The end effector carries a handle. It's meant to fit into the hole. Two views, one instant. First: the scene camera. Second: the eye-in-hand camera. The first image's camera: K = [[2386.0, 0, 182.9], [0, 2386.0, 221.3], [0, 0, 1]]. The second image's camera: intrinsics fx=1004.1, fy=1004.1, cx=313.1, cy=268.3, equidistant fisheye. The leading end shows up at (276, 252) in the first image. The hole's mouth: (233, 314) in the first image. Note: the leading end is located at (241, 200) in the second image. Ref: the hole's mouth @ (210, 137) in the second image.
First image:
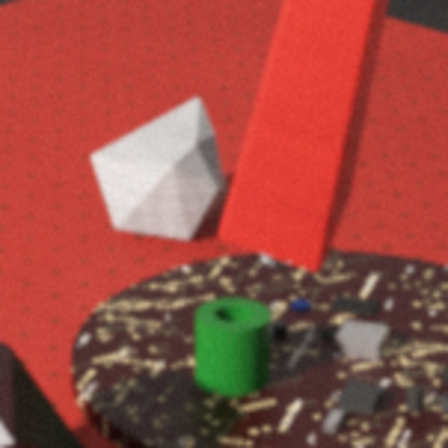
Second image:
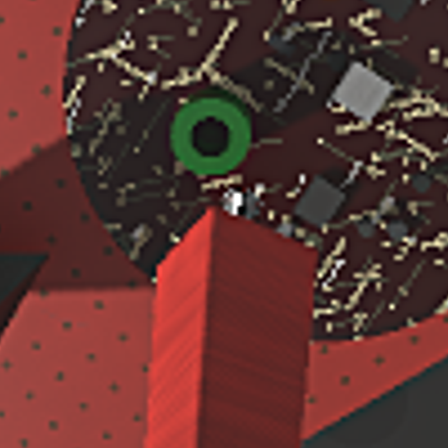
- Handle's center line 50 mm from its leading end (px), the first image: (308, 118)
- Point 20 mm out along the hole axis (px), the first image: (235, 232)
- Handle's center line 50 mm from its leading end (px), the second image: (224, 422)
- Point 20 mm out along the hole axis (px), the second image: (206, 157)
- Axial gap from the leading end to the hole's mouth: 19 mm
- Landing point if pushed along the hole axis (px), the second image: (242, 179)
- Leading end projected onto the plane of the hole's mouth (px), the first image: (274, 328)
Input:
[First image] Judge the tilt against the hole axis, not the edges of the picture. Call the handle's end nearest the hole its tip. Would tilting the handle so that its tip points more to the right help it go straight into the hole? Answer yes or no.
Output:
yes
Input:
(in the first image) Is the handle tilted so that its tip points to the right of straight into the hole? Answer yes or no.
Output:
no
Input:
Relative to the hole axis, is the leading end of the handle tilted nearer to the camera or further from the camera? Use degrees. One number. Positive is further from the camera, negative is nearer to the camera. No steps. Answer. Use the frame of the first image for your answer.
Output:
33
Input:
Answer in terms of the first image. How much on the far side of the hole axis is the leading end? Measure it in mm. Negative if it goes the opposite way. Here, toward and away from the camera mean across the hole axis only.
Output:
-7
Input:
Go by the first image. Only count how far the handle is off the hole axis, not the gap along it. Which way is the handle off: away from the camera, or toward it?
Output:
toward
